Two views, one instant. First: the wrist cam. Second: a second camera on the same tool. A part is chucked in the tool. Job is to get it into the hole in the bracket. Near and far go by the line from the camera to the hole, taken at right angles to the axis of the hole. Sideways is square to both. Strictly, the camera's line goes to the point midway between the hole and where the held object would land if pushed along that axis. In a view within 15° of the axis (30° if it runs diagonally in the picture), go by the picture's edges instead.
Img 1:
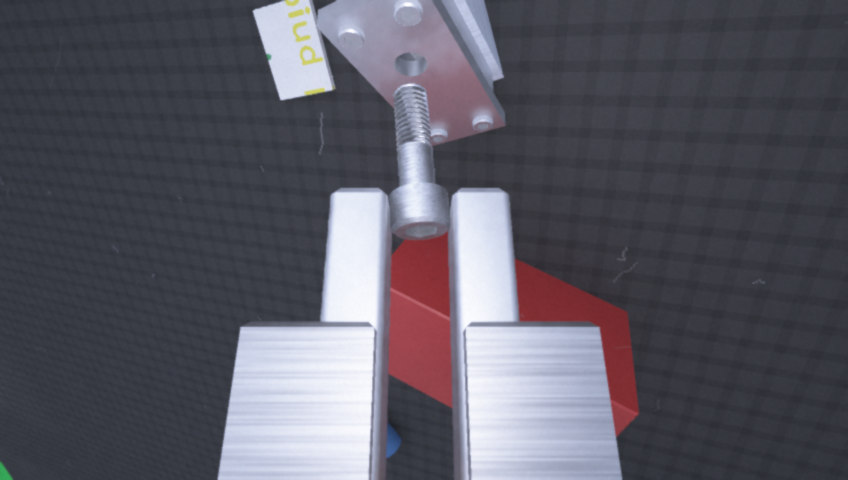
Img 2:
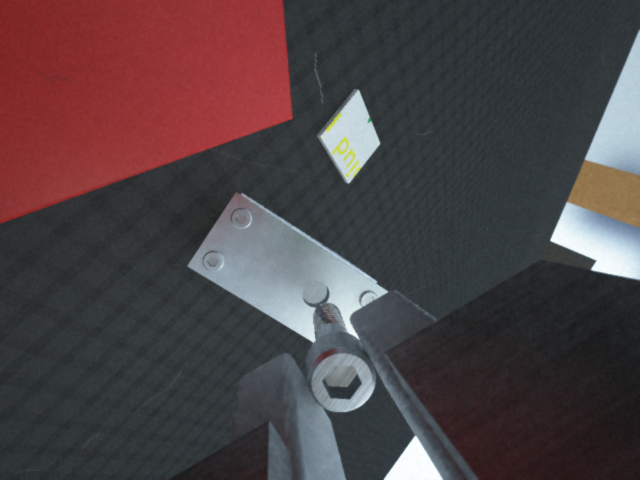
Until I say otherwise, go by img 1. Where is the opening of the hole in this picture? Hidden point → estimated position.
[410, 64]
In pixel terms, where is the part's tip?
[410, 94]
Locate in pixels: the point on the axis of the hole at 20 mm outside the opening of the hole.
[410, 133]
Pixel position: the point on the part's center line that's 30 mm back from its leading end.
[419, 212]
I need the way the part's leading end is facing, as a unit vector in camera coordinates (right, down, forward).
[-0.08, -0.93, 0.35]
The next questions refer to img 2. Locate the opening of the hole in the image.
[316, 294]
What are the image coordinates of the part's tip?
[326, 315]
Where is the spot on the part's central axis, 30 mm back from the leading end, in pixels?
[339, 370]
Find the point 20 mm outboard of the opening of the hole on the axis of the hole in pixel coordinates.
[324, 313]
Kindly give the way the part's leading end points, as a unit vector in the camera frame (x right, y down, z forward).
[-0.06, -0.12, 0.99]
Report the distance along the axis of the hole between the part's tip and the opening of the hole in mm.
11.6 mm
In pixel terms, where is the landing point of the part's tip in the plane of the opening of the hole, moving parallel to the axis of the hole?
[321, 304]
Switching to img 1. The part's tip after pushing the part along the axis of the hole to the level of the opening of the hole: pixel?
[410, 54]
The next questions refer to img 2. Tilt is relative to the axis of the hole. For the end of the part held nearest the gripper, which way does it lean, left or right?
left
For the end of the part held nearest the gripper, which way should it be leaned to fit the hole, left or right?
right
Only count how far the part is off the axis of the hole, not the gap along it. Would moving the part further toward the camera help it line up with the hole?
Yes
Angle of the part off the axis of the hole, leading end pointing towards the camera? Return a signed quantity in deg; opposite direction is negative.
0.6
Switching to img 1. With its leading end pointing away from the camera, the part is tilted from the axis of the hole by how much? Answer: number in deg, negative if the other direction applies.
0.4
